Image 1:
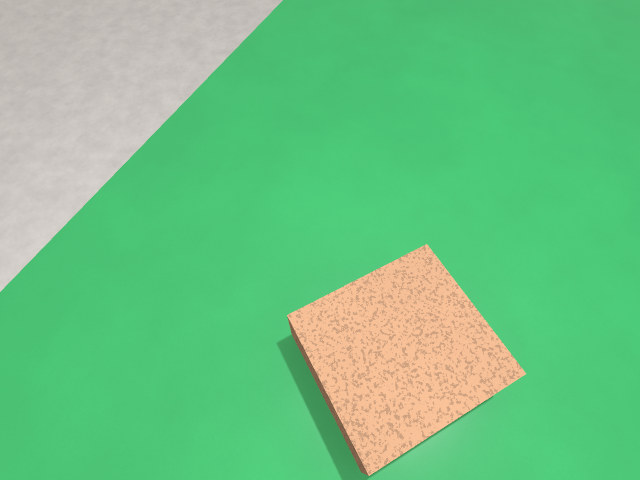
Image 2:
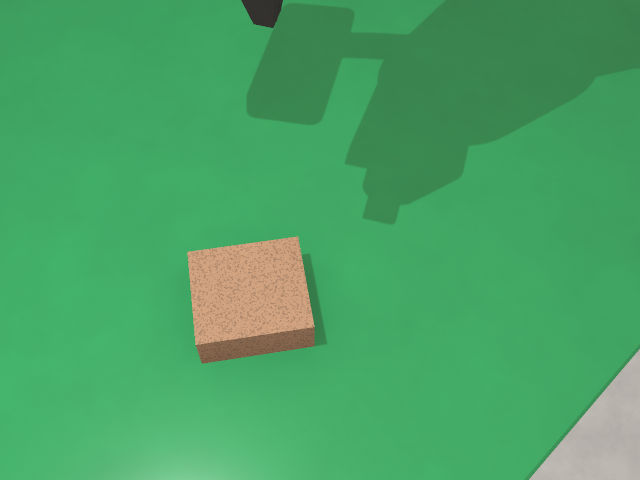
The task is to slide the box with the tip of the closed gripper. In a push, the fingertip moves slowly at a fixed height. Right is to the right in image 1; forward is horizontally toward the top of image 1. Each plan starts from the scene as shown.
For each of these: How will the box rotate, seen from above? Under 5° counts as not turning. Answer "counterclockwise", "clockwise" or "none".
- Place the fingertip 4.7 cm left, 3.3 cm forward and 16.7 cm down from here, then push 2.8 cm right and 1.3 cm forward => counterclockwise
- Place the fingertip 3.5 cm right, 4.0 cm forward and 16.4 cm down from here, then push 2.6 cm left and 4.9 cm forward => counterclockwise
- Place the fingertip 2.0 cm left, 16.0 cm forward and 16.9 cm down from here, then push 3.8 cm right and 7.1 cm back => clockwise
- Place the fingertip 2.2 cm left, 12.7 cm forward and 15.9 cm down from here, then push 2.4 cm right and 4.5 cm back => clockwise
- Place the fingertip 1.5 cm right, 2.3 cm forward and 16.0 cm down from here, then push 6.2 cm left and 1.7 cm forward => clockwise
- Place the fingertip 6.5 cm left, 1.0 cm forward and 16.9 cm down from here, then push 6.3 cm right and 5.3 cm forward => counterclockwise
